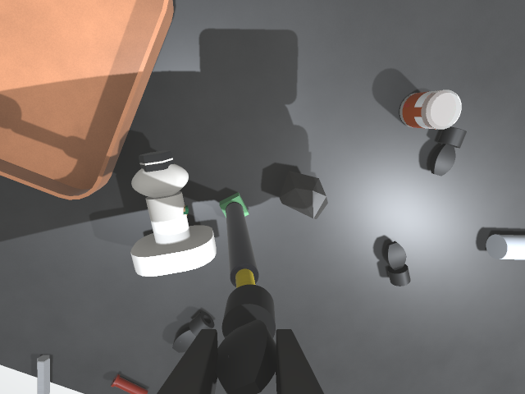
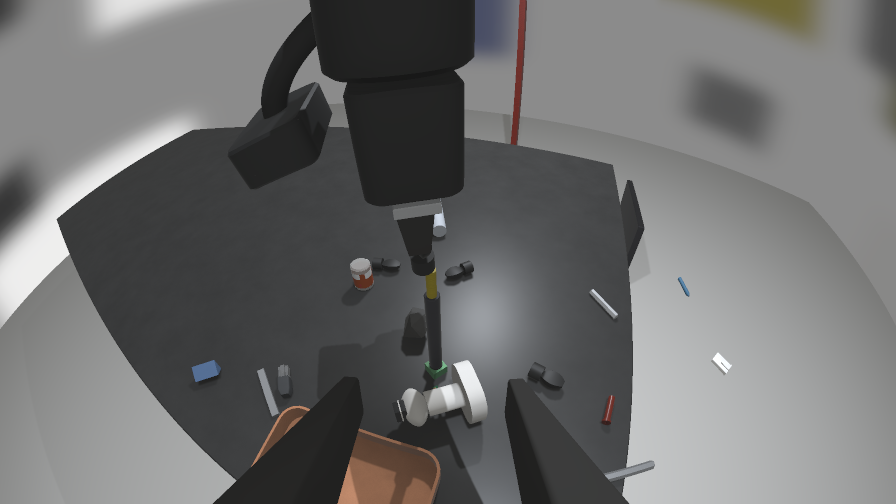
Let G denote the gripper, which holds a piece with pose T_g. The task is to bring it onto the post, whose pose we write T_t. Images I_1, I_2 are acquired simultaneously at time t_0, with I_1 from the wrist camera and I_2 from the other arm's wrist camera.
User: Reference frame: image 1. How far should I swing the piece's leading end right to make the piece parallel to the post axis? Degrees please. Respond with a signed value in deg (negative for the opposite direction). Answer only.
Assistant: -7.0

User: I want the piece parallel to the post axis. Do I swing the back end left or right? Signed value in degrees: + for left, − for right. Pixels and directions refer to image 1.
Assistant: -7.0

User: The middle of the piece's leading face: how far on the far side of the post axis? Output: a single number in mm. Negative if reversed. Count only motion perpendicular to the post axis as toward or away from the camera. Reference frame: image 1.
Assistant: -5.0

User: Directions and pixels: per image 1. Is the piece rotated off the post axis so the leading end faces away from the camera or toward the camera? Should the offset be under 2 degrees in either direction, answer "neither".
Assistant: away

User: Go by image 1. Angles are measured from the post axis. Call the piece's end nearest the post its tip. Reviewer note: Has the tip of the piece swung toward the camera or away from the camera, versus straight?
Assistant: The tip has swung 3.6° away from the camera.
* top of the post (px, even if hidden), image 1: [250, 312]
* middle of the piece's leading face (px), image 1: [250, 305]
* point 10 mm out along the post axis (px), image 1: [252, 330]
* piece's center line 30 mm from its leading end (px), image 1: [246, 368]
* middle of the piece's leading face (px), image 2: [423, 267]
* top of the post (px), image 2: [430, 269]
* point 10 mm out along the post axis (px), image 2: [430, 259]
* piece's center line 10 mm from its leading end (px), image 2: [422, 257]
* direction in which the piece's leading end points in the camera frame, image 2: [0.02, 0.69, 0.73]
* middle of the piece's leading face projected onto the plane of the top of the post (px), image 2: [423, 270]
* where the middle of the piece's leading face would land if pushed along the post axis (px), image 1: [249, 300]

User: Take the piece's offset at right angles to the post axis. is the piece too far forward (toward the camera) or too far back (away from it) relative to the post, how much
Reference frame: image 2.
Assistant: too far forward, 0.7 mm

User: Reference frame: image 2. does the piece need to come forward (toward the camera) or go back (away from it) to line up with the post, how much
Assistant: back, 0.7 mm
